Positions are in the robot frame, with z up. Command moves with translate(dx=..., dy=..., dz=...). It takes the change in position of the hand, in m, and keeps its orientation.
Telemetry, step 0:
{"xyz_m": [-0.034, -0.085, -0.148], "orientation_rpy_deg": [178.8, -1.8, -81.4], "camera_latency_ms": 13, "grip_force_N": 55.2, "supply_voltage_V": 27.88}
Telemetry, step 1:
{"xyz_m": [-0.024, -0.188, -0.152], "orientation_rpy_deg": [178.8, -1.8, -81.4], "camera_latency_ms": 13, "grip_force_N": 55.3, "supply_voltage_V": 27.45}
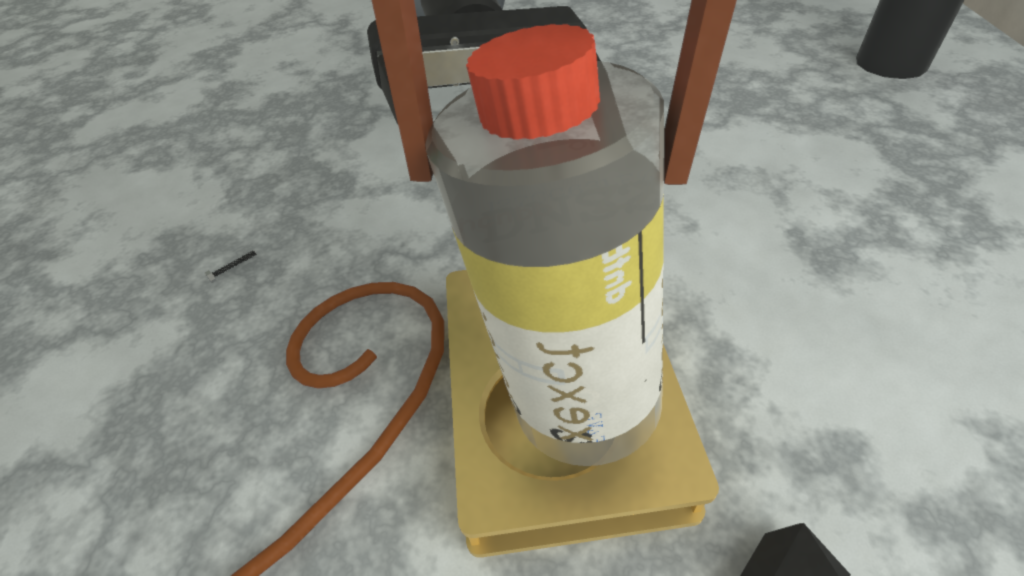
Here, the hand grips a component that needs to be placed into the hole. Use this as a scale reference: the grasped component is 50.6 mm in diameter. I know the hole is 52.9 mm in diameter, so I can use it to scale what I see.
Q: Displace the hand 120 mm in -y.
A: translate(dx=0.000, dy=-0.120, dz=0.000)

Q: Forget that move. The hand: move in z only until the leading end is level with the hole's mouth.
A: translate(dx=0.000, dy=0.000, dz=-0.021)

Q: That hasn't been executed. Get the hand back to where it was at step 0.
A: translate(dx=-0.010, dy=0.103, dz=0.004)
